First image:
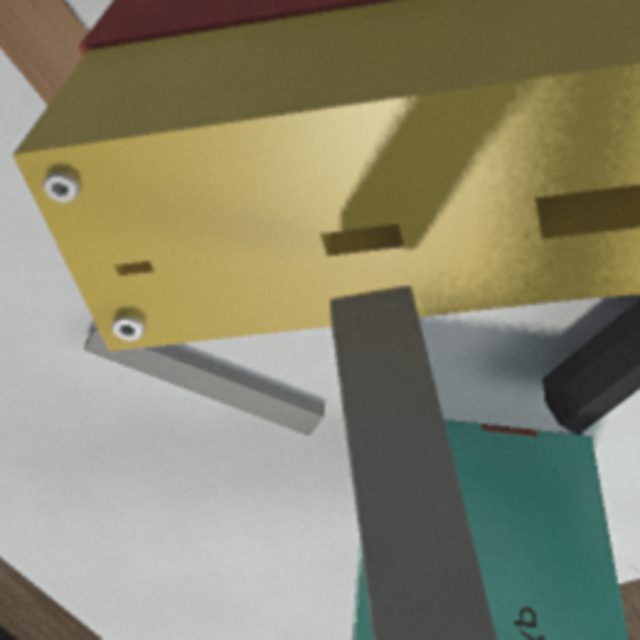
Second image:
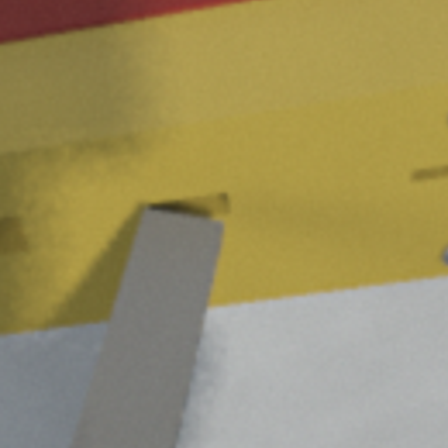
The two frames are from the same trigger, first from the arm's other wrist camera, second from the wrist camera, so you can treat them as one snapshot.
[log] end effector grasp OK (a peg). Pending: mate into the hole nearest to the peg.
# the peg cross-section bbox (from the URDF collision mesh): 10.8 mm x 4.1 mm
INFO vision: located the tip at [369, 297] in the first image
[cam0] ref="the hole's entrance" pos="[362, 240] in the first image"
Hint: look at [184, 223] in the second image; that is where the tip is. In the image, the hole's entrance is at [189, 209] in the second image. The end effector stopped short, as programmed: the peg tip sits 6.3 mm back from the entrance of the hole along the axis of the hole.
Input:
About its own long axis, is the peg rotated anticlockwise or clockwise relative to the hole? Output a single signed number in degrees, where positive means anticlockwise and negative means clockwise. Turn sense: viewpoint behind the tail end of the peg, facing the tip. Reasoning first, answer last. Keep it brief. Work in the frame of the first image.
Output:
Across its tip, its midline runs from [334, 304] to [404, 291]
Matched to the hole, that would run from [335, 308] to [404, 287]
So it's rolled about 12° clockwise
So: -12

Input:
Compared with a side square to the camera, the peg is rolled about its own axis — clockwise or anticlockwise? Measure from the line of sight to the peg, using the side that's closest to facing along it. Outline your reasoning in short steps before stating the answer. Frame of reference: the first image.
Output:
Across its tip, its midline runs from [334, 304] to [404, 291]
Square to the camera, that would run from [334, 306] to [404, 289]
So it's rolled about 6° clockwise
So: Clockwise

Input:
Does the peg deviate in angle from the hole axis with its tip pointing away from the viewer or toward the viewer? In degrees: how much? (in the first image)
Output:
Toward, 4 deg

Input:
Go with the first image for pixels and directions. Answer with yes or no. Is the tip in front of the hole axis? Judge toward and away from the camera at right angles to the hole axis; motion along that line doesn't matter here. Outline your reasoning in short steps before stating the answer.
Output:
The first image: tip at [369, 297], hole at [362, 240]
The second image: tip at [184, 223], hole at [189, 209]
Let g be the gap along the axis, d the offset away from the first image's camera, and s the offset to the right in the first image
s ≈ 1.8 mm
In the first image it looks 6.8 mm out along the axis: 0.72 g + 0.69 d - 0.01 s = 6.8
In the second image it looks 1.8 mm out along the axis: 0.7 g - 0.69 d - 0.18 s = 1.8
Solving: g = 6.3 mm, d = 3.3 mm
So: No

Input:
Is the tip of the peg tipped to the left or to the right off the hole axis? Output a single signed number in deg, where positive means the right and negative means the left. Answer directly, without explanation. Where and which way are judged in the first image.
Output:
-14
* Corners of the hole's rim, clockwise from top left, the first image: [319, 233], [398, 223], [405, 247], [327, 256]
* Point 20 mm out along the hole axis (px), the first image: [346, 378]
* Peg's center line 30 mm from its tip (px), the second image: [140, 385]
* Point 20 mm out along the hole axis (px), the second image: [201, 317]
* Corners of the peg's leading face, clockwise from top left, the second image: [150, 210], [219, 221], [217, 236], [149, 225]
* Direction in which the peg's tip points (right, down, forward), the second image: [0.24, -0.66, 0.71]
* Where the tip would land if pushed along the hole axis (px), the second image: [181, 191]
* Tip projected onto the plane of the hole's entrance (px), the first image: [373, 259]

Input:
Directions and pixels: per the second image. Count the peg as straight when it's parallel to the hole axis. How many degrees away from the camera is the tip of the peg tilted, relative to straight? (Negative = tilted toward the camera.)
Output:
7°

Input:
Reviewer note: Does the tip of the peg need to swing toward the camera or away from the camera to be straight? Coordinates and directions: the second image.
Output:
The tip needs to swing 7° toward the camera.

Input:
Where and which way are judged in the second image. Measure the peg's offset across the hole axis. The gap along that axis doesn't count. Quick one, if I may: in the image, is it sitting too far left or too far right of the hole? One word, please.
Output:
left

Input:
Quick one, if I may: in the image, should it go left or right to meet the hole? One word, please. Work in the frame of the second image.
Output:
right
